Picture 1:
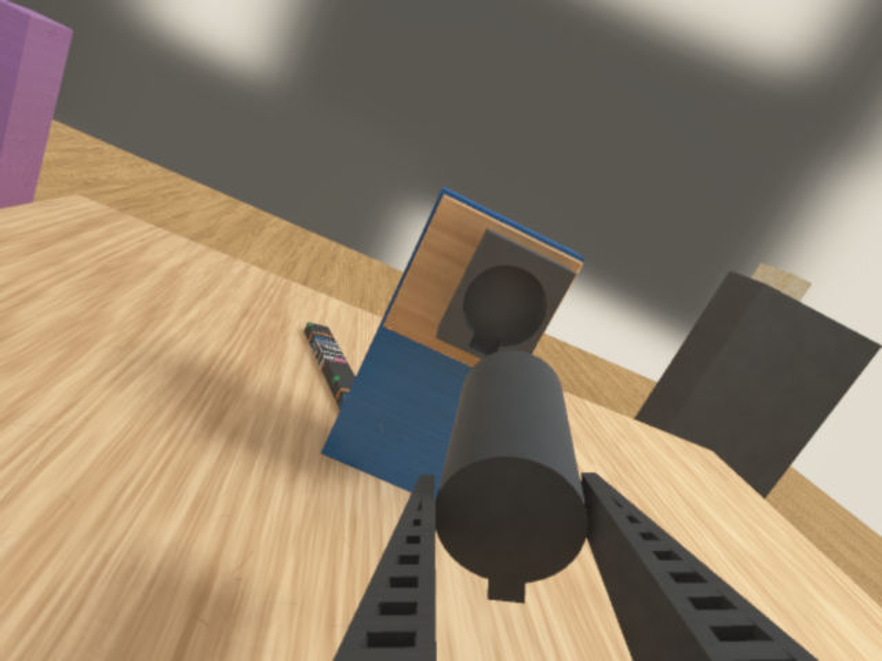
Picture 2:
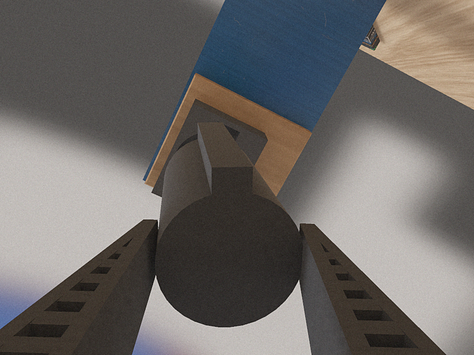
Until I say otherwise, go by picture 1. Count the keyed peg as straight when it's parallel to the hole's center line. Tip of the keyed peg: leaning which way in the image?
Right

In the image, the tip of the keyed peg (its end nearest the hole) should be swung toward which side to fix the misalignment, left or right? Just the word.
left

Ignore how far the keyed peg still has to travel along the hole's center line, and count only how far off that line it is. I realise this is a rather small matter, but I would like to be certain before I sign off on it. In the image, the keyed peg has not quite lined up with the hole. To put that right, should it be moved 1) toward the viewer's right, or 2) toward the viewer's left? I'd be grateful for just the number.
1

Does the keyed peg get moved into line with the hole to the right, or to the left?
right

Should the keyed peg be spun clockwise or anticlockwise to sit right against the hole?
clockwise

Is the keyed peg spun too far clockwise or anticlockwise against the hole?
anticlockwise

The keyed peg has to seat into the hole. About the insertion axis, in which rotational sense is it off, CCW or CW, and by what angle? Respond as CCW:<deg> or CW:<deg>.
CCW:26

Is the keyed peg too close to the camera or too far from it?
Too far

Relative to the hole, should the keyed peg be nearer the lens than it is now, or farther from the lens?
Nearer

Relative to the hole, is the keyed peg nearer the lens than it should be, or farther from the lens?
Farther
